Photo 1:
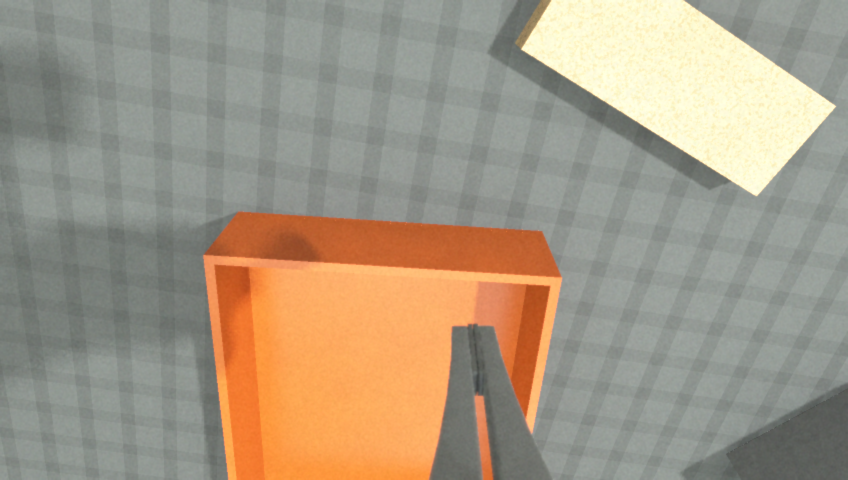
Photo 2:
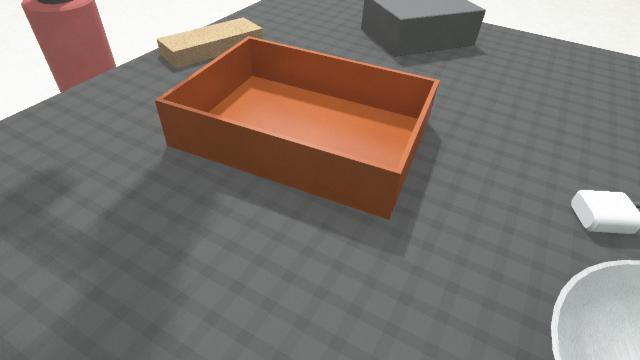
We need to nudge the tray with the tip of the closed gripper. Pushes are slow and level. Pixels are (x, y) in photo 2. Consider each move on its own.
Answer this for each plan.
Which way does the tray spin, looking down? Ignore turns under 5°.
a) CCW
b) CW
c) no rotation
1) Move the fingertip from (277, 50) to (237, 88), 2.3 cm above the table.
a
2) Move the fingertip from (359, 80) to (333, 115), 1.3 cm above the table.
b
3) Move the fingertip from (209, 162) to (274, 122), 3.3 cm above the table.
c
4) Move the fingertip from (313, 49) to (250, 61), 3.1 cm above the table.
a
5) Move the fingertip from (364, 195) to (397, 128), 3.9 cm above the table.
a
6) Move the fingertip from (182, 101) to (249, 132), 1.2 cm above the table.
a
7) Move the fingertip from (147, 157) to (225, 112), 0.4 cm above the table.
b
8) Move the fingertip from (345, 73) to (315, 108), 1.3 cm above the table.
c
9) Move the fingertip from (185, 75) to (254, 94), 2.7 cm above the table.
c
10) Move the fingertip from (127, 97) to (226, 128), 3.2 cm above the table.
a
